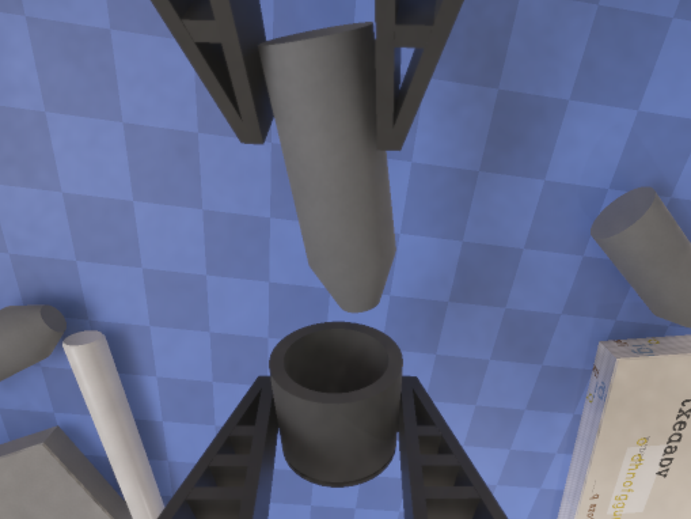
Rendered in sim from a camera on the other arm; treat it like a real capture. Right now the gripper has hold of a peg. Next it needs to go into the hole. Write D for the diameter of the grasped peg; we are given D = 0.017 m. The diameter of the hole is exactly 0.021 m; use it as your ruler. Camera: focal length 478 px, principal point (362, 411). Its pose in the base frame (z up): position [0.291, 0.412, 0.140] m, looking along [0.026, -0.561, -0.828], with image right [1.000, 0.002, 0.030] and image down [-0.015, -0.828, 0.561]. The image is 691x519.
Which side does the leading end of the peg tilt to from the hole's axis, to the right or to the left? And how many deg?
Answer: 9 degrees right
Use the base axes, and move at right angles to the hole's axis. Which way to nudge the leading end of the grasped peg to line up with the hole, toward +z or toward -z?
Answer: +z
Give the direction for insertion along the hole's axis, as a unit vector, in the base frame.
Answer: [0.00, -0.99, -0.17]
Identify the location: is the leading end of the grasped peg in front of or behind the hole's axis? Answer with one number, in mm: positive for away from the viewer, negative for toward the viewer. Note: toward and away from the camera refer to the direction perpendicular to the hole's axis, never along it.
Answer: 10
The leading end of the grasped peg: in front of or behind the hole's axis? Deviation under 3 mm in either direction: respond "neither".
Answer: behind
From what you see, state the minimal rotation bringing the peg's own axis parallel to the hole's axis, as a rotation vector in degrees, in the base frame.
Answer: [2, 1, -8]
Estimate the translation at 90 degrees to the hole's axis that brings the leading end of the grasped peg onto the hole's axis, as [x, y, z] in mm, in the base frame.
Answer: [-4.9, -1.6, 9.7]
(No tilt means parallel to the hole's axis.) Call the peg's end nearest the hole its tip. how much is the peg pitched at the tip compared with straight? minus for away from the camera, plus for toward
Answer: +2°
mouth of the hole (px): (336, 358)
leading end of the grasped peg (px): (359, 302)
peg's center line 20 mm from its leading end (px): (343, 201)
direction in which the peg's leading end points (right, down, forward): [0.14, 0.73, 0.66]
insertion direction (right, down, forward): [-0.01, 0.72, 0.69]
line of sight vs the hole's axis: 53 degrees
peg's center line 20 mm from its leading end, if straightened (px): (360, 201)
